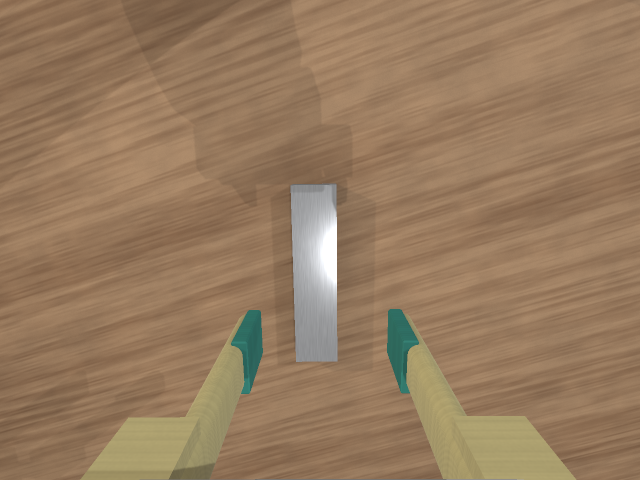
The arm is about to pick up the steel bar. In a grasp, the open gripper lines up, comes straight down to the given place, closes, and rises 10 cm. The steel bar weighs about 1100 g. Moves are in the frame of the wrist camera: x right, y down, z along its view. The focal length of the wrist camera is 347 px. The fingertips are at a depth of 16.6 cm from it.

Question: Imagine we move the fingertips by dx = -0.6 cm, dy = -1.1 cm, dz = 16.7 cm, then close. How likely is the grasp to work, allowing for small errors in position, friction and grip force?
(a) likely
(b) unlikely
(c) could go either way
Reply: a
